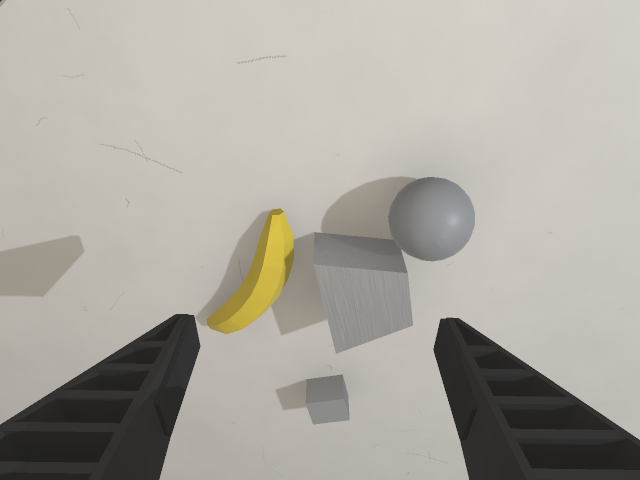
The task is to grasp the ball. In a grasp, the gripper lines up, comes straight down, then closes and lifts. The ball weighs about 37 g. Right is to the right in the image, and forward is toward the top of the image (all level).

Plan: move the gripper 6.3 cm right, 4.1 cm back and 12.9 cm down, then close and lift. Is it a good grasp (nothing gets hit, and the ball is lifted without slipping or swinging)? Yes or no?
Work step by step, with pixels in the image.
Open fingertips: (374, 220) and (482, 222)
Their height above the table: 2.9 cm
Way in: clear.
The fingers overlap it by 2.0 cm from their tips.
Width at the pads: 4.7 cm
Once gripped, the pads press on it about 10° from head-on.
Weight: about 37 g
Center of mass: (430, 219), 0.1 cm horizontally from the middle of where it's gripped
The pads can hold that.
Answer: Yes
